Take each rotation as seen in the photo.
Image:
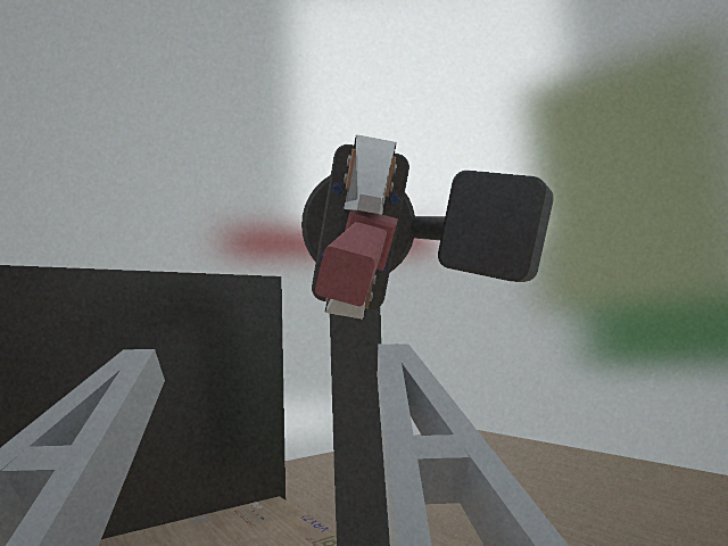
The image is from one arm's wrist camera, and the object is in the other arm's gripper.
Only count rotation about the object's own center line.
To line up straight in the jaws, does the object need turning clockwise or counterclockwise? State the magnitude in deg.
Counterclockwise, 4.8 degrees
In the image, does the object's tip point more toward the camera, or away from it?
Toward
